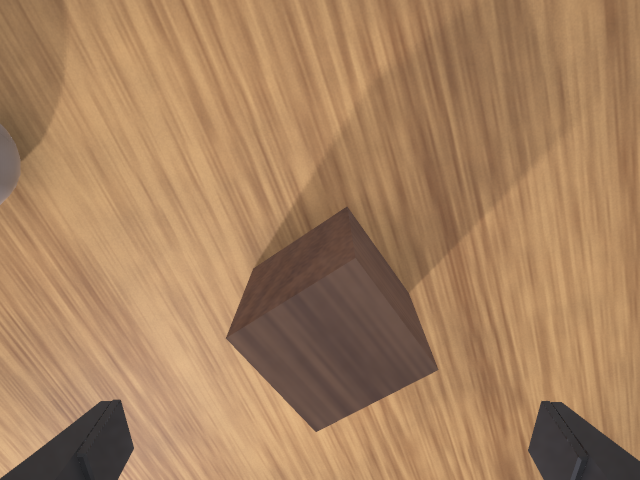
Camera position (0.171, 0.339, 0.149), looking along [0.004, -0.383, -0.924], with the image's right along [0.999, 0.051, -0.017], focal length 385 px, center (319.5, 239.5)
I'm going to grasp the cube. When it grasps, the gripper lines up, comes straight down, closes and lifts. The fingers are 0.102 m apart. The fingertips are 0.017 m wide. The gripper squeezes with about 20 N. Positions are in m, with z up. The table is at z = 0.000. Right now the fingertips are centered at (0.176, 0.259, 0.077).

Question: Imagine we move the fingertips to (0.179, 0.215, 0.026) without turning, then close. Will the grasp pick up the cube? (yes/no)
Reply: no

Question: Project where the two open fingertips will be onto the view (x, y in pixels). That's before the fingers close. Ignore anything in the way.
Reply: (208, 399) and (452, 400)

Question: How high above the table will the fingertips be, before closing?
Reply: 0.026 m
